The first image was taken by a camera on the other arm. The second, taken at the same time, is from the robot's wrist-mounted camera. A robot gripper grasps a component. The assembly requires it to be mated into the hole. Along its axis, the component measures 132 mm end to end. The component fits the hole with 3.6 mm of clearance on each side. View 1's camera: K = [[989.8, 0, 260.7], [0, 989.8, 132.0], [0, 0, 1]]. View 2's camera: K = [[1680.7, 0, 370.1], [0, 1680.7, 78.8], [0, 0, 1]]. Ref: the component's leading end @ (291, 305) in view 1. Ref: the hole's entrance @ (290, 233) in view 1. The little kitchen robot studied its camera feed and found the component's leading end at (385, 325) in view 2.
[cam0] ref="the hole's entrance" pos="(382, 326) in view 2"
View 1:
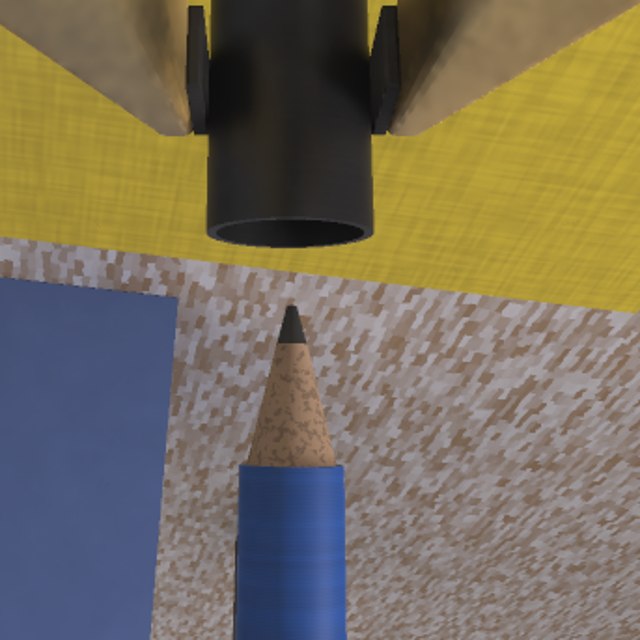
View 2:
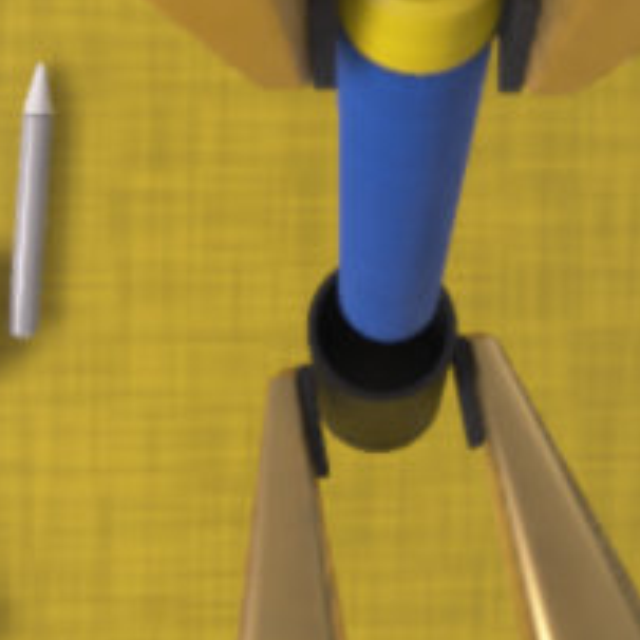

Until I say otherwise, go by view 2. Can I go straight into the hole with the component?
Yes. It's lined up and straight, so push it straight in.
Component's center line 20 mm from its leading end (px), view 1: (291, 460)
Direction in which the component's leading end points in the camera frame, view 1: [0.01, -0.96, 0.28]
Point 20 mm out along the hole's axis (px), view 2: (384, 294)
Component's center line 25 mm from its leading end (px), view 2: (389, 283)
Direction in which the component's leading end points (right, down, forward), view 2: [-0.02, 0.37, 0.93]
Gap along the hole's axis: 10.4 mm
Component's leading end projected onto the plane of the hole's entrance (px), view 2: (384, 341)
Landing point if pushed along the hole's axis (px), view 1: (291, 230)
